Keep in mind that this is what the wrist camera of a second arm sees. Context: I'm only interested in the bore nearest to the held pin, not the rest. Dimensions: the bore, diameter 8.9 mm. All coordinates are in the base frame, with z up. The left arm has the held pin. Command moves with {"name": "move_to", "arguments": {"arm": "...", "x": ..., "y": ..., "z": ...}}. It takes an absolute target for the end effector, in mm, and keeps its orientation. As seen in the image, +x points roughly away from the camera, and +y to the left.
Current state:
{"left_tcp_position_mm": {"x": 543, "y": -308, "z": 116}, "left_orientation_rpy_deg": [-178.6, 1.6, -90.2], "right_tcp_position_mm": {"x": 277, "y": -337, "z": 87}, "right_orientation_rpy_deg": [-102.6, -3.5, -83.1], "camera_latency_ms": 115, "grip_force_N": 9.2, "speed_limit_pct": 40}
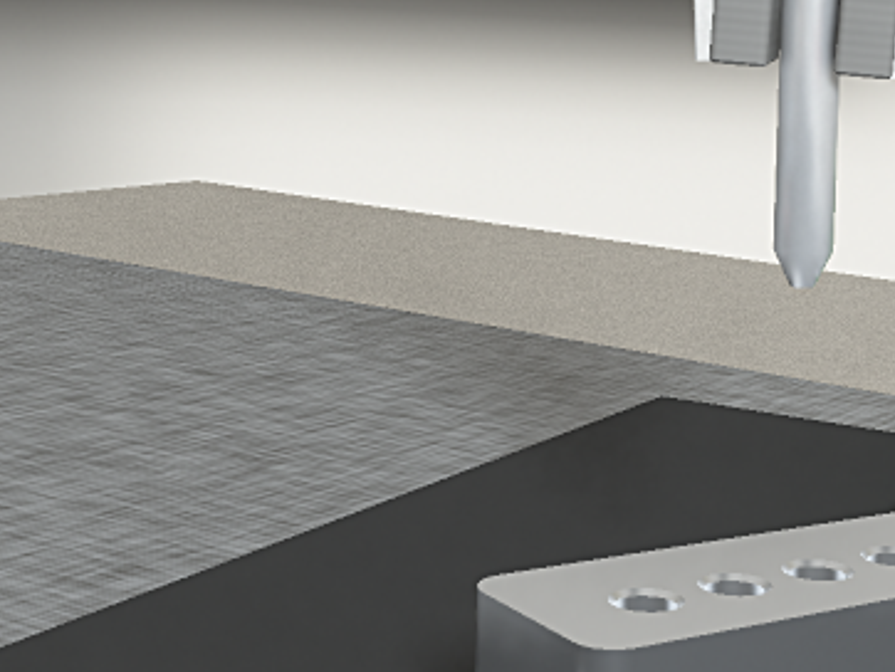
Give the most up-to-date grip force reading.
9.2 N
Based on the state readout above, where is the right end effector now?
{"x": 277, "y": -337, "z": 87}
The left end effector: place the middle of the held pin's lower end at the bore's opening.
{"name": "move_to", "arguments": {"arm": "left", "x": 543, "y": -313, "z": 74}}
